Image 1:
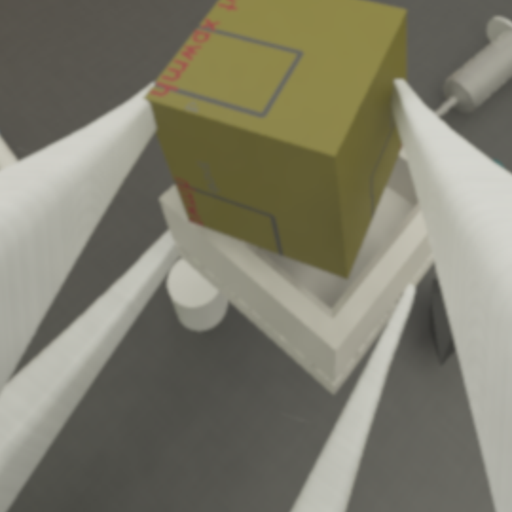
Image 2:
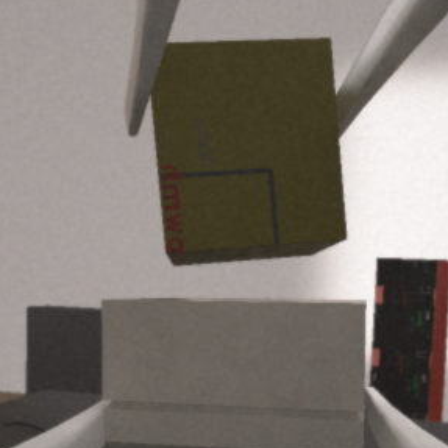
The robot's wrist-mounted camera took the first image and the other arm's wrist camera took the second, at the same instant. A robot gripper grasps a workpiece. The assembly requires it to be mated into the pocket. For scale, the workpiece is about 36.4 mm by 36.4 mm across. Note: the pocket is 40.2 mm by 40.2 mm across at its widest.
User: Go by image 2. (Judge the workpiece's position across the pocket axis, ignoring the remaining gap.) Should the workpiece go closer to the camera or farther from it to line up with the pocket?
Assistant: Farther
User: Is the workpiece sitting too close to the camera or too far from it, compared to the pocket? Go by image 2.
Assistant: Too close
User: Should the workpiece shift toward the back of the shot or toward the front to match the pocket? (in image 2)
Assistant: Toward the back
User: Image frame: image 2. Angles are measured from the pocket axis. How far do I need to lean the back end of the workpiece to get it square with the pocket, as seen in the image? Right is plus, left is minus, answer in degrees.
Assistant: 6°
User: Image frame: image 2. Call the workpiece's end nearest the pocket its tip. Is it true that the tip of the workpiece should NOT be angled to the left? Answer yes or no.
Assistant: no
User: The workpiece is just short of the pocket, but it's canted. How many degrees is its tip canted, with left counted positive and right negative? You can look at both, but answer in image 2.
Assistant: -6°
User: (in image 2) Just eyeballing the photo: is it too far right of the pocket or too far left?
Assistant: It's too far left.
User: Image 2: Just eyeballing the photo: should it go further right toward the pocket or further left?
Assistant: It should go further right.
